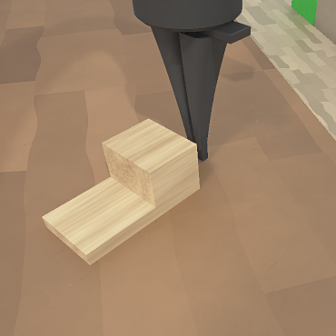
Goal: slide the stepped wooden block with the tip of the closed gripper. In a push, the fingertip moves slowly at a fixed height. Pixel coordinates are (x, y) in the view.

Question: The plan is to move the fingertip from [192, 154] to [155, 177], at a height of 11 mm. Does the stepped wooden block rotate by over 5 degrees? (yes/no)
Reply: no

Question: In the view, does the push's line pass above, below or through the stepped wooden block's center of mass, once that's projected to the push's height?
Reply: Through it

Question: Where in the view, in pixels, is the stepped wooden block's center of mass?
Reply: [140, 178]

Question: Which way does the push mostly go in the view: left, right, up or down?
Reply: left
